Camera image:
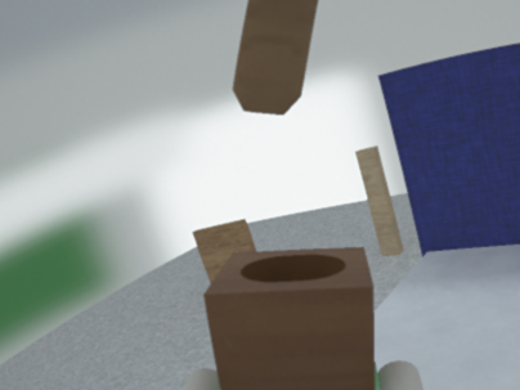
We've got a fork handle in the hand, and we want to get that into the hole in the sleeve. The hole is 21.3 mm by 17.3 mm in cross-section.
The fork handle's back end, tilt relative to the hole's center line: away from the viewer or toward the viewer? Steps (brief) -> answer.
Leading end at (263, 113)
20 mm back along its center line: (280, 15)
If it were straight, that would be at (261, 13)
The difference has a component of 1.1 px away from the viewer
At about 1.22 px/mm, that's 1.1 / 1.22 = 0.9 mm
Its back end leans asin(0.9 / 20) = 3° that way, so its leading end points toward the viewer
Answer: away
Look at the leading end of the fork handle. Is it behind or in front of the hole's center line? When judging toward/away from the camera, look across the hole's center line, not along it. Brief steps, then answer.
Leading end at (263, 113), hole at (292, 267)
Gap along the axis ≈ 30.6 mm
Pushed straight in, it lands at (273, 265)
Its miss has a component of 3.4 px away from the viewer
Scale that way ≈ 1.47 px/mm
Offset = 3.4 / 1.47 = 2.3 mm
Answer: behind
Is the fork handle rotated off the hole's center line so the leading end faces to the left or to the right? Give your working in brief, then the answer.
Leading end at (263, 113)
20 mm back along its center line: (280, 15)
If it were straight, that would be at (261, 13)
The difference has a component of 18.7 px to the right
At about 5.27 px/mm, that's 18.7 / 5.27 = 3.5 mm
Its back end leans asin(3.5 / 20) = 10° that way, so its leading end points to the left
Answer: left
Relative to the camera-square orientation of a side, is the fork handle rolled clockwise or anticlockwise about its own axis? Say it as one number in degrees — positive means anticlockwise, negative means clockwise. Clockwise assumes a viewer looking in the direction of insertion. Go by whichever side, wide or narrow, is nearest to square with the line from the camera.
-7
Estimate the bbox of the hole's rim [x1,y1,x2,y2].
[240, 254, 345, 282]
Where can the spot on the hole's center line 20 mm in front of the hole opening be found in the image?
(286, 166)
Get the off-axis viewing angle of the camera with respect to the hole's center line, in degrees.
72
